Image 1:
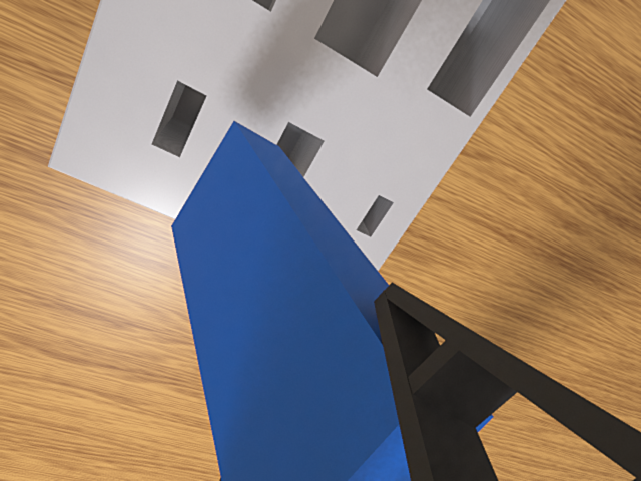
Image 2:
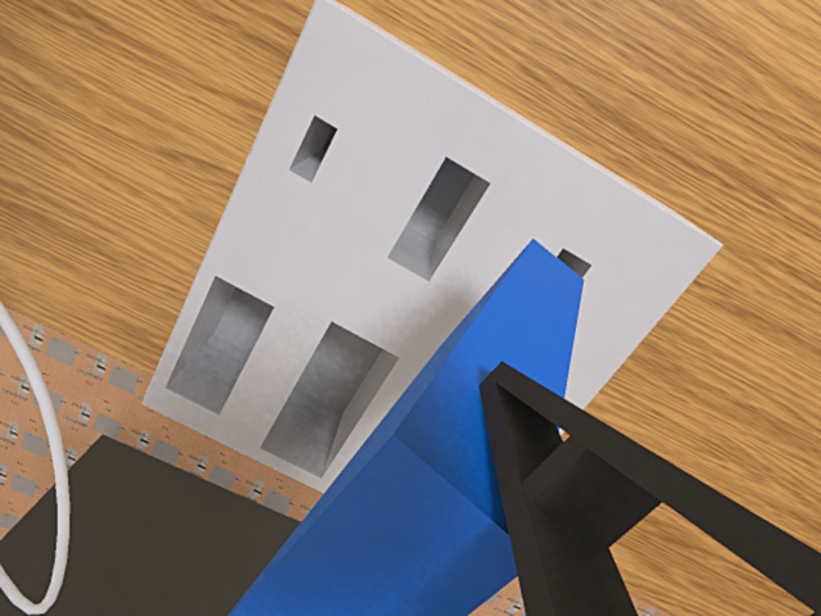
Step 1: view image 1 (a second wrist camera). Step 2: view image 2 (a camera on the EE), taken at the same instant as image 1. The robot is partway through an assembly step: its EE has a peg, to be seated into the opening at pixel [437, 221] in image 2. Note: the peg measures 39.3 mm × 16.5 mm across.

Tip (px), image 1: (224, 186)
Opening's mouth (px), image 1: (284, 172)
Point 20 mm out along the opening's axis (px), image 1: (287, 189)
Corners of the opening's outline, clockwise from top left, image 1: (288, 121), (324, 141), (280, 218), (246, 202)
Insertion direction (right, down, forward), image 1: [-0.12, -0.47, 0.88]
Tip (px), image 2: (508, 314)
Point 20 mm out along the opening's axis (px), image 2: (434, 238)
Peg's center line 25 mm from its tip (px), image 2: (490, 346)
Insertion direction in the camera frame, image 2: [0.08, -0.40, 0.92]
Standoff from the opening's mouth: 46.4 mm
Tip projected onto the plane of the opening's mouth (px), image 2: (497, 258)
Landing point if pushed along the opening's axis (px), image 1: (232, 145)

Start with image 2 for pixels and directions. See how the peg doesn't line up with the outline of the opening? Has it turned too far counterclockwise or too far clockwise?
clockwise

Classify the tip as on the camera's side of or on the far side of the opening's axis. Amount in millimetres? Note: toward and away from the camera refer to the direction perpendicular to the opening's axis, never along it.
14.3 mm to the far side

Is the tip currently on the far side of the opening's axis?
Yes

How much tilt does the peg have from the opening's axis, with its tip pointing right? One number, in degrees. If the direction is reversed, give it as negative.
14

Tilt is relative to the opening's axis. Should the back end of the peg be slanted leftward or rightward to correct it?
It should be slanted rightward.

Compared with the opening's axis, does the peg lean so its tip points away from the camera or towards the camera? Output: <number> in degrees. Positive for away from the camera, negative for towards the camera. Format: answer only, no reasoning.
7

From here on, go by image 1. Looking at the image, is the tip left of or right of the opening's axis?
Left

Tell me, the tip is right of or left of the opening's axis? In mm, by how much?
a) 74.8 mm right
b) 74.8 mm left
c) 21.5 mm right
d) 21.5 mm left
d

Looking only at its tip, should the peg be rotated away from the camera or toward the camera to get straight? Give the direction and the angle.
Away from the camera, 5°

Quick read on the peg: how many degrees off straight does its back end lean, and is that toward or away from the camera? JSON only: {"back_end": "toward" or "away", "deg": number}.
{"back_end": "away", "deg": 5}
